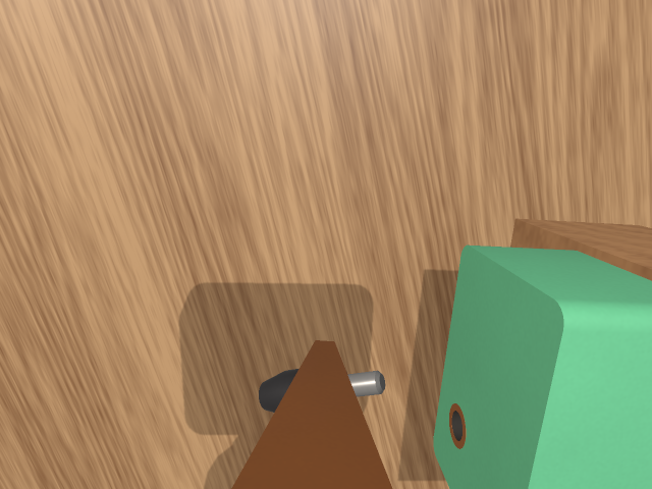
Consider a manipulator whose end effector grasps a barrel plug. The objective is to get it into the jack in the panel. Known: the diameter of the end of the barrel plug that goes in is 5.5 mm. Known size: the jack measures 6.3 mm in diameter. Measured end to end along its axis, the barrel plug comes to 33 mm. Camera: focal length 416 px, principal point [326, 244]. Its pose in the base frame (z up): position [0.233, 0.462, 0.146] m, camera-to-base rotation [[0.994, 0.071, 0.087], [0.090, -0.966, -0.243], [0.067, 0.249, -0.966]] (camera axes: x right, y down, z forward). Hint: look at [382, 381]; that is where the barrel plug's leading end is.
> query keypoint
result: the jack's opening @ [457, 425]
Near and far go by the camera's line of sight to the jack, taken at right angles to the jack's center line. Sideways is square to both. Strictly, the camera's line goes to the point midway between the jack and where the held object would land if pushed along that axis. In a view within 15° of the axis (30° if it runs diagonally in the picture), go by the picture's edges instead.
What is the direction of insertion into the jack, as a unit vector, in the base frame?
[1.00, 0.03, 0.00]
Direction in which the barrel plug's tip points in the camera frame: [0.89, -0.24, -0.39]
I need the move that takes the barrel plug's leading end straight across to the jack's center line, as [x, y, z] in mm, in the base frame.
[0.1, -5.1, 8.9]
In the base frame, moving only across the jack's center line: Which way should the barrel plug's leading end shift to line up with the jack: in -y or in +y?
-y
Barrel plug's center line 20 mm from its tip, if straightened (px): [299, 380]
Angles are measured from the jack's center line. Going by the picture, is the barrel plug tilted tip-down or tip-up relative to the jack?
tip-up
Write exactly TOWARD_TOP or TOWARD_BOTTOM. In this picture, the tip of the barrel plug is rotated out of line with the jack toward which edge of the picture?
TOWARD_TOP
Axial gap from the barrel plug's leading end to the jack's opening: 15.8 mm
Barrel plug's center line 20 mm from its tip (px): [309, 390]
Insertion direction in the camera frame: [1.00, 0.05, 0.08]
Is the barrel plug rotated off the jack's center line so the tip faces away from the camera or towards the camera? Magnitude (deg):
Towards, 32.5 deg
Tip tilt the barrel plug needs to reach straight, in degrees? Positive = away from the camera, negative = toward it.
+32.5°
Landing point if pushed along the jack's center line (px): [446, 383]
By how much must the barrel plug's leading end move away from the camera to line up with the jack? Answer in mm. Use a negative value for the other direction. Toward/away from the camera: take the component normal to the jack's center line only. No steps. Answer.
-4.4
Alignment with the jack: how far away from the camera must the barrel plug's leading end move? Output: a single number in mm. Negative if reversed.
-4.4
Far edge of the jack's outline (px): [452, 424]
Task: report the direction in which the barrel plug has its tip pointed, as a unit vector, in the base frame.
[0.83, 0.41, 0.38]
